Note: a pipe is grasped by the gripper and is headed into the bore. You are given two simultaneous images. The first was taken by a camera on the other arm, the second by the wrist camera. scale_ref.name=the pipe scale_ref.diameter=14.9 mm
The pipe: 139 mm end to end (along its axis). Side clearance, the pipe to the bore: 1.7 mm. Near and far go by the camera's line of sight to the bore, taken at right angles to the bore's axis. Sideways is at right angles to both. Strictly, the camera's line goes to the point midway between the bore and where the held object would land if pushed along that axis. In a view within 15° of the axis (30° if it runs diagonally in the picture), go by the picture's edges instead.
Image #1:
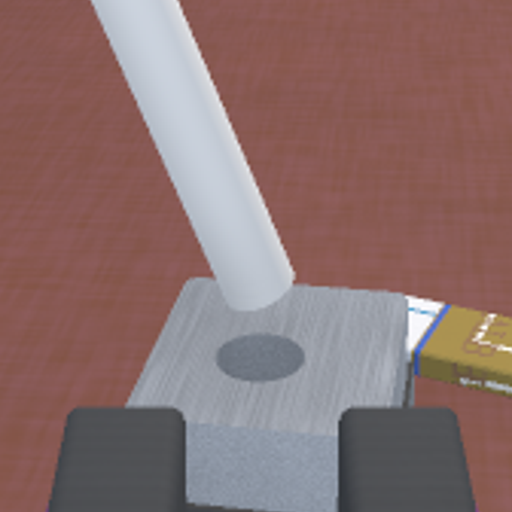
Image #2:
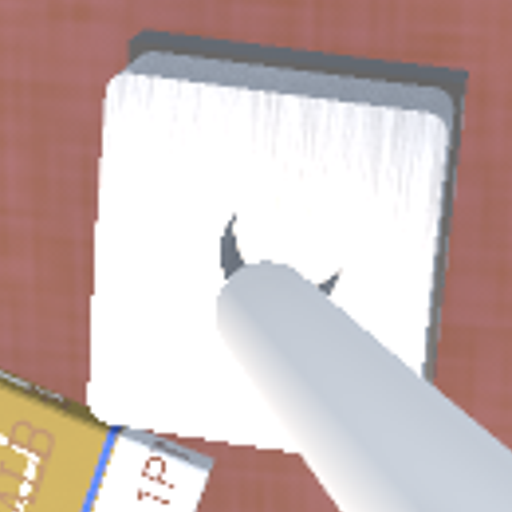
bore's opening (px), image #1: (259, 357)
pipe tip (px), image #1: (259, 286)
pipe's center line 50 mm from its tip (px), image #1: (169, 80)
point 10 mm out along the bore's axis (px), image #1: (259, 312)
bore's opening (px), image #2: (280, 256)
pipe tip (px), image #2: (267, 313)
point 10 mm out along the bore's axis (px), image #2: (269, 277)
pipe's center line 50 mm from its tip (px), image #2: (341, 395)
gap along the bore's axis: 14 mm
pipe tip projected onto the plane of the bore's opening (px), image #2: (282, 282)
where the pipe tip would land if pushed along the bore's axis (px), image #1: (260, 346)
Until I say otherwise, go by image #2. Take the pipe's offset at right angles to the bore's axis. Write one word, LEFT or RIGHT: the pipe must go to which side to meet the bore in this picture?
LEFT
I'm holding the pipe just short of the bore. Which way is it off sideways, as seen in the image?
Right.
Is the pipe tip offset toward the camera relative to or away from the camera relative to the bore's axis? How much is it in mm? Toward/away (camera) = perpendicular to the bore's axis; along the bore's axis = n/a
away, 3 mm
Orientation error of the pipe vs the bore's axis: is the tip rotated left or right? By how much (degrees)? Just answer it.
left, 13°
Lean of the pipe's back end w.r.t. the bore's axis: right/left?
right
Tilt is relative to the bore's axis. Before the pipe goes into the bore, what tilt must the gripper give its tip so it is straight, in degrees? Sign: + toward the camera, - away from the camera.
+17°
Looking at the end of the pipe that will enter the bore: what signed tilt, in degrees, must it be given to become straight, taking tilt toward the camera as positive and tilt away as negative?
17°
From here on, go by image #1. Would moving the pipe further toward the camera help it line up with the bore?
Yes
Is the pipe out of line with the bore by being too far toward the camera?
No
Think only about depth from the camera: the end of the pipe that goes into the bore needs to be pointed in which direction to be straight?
Toward the camera
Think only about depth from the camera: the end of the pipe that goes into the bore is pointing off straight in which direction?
Away from the camera
